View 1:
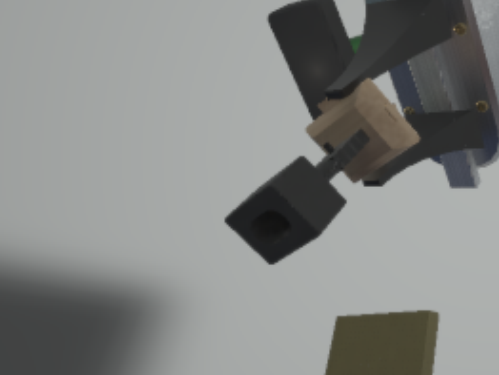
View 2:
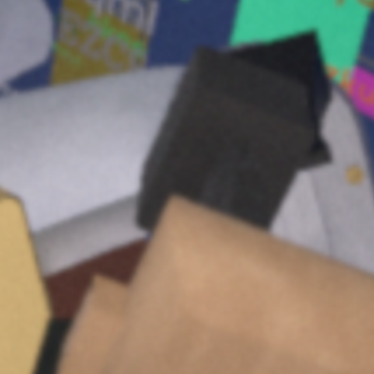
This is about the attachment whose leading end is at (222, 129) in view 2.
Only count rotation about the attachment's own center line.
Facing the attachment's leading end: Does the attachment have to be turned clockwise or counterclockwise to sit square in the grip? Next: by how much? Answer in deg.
Clockwise, 24°
